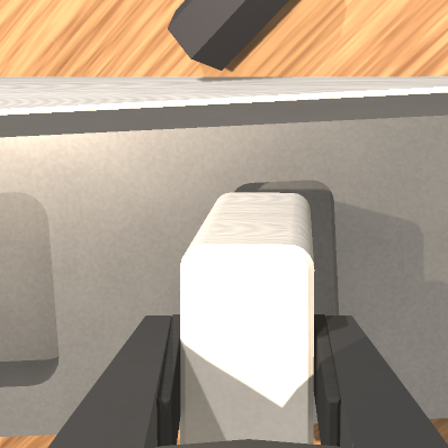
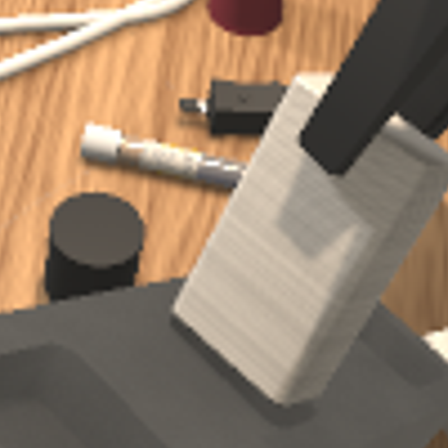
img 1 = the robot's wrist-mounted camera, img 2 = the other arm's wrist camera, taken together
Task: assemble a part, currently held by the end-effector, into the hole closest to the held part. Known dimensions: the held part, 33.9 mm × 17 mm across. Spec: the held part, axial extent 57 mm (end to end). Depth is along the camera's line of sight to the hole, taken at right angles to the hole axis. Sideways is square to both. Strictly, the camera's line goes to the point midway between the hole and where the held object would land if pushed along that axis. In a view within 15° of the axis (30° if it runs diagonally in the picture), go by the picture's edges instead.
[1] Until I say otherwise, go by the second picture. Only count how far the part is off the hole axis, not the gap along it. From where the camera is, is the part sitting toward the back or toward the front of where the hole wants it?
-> front
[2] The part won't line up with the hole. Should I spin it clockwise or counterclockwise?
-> Spin it 3.1° counterclockwise.
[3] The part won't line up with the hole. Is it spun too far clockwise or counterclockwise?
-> It's spun 3.1° too far clockwise.
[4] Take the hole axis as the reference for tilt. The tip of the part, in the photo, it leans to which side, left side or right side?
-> right
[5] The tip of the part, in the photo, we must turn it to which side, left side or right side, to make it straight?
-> left
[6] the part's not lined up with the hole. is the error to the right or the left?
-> to the left
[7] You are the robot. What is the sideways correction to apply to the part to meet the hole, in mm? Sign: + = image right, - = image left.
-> +1.4 mm
